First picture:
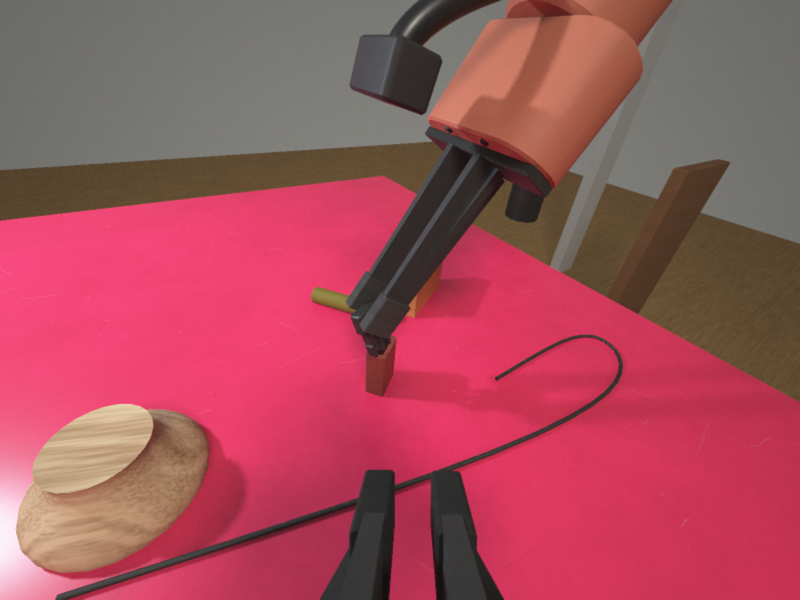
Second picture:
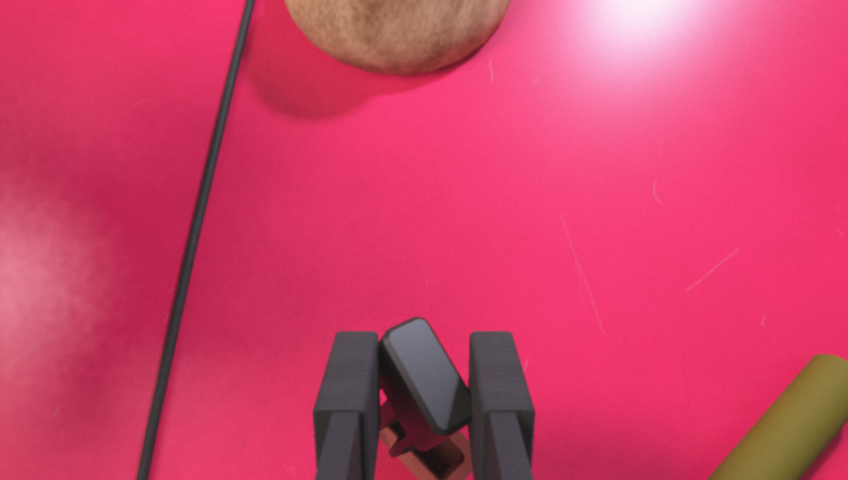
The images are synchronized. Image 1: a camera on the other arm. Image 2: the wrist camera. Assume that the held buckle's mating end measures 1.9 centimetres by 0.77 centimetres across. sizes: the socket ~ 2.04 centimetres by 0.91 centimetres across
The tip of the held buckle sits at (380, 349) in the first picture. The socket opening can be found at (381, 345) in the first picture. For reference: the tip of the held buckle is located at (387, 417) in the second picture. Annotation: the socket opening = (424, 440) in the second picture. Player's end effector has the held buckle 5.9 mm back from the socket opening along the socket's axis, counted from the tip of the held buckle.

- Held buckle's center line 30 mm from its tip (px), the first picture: (367, 313)
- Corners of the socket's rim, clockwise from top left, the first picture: (381, 335), (392, 338), (382, 355), (371, 352)
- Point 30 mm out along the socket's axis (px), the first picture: (383, 313)
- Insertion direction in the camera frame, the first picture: [-0.07, 0.81, 0.58]
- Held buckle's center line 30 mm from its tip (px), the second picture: (424, 380)
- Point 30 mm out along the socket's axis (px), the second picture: (425, 446)
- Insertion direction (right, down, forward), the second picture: [0.00, 0.27, 0.96]
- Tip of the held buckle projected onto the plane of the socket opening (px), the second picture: (389, 417)
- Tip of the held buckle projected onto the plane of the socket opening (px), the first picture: (380, 354)
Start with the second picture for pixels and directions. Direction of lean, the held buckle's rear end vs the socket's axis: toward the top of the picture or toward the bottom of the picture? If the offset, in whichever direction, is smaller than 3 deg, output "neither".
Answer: Up
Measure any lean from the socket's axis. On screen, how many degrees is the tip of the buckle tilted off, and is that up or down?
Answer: 14°, down
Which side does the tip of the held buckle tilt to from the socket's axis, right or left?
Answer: Left
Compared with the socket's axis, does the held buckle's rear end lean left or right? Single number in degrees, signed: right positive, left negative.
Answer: +17
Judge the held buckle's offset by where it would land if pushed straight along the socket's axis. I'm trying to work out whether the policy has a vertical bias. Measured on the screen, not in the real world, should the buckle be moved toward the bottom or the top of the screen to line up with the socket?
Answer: Bottom
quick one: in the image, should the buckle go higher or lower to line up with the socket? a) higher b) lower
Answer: b
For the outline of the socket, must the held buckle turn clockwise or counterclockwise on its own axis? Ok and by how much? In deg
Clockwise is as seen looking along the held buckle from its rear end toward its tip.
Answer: Counterclockwise, 16 deg
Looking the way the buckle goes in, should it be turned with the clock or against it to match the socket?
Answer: Against it
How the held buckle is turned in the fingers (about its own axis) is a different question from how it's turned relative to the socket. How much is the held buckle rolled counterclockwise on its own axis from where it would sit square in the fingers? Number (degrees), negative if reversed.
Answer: +32
